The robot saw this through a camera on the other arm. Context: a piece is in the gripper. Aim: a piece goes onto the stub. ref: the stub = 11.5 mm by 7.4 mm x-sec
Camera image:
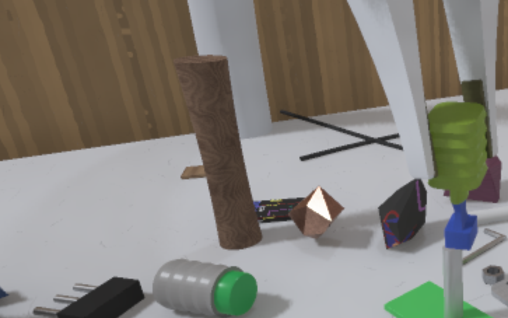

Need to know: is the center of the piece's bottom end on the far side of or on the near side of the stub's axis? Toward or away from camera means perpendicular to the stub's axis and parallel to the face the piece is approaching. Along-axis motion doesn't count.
Near side
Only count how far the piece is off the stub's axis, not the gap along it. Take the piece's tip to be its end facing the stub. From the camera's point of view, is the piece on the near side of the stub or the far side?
The near side.
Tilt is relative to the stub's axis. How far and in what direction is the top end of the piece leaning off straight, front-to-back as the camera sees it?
5° toward the camera
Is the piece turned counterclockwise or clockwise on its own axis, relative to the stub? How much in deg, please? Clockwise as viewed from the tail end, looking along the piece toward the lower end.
Counterclockwise, 31°
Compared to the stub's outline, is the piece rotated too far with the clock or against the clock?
against
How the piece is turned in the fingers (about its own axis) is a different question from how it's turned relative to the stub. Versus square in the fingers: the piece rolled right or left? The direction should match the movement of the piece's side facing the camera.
Right
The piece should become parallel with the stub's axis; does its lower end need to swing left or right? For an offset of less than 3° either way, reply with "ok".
ok
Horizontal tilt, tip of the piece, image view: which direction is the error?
Right
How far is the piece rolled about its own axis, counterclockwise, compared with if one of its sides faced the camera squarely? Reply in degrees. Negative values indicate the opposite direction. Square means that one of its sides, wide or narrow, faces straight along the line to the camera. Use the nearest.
-16
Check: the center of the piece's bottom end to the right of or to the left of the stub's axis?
Right
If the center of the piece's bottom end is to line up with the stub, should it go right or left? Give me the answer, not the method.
Left
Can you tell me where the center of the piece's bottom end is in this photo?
(461, 240)
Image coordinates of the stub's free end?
(452, 246)
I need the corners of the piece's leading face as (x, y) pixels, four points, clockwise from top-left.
(453, 229), (478, 232), (470, 251), (444, 248)
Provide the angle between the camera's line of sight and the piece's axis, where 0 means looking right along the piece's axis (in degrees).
56°
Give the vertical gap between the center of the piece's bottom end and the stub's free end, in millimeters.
7 mm
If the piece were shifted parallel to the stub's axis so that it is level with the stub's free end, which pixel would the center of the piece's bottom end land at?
(462, 251)
